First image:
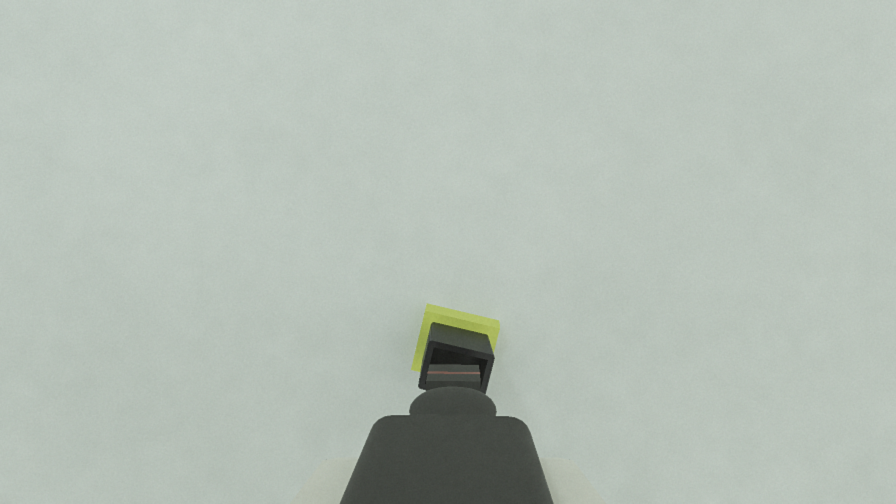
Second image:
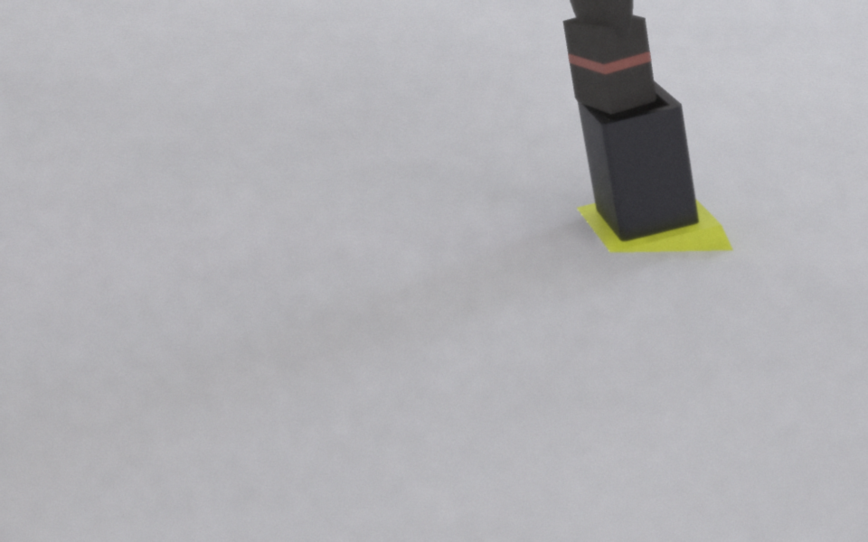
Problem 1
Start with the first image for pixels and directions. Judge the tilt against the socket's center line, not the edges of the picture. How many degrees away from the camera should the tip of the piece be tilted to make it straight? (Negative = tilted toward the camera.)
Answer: -2°
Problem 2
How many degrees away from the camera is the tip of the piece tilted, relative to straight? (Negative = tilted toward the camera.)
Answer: 2°
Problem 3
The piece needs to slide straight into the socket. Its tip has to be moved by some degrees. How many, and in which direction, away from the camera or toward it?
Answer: 2 degrees, toward the camera.
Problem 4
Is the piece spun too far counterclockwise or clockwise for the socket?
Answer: Counterclockwise
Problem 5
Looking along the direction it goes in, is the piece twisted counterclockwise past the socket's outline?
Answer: Yes.
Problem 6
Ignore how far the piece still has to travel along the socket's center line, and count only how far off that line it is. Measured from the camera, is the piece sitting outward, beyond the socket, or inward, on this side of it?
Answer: Outward
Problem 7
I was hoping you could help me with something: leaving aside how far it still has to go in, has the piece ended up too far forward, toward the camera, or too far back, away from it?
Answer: back
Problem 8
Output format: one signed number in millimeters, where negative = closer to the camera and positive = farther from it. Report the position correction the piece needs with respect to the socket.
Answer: -1.6
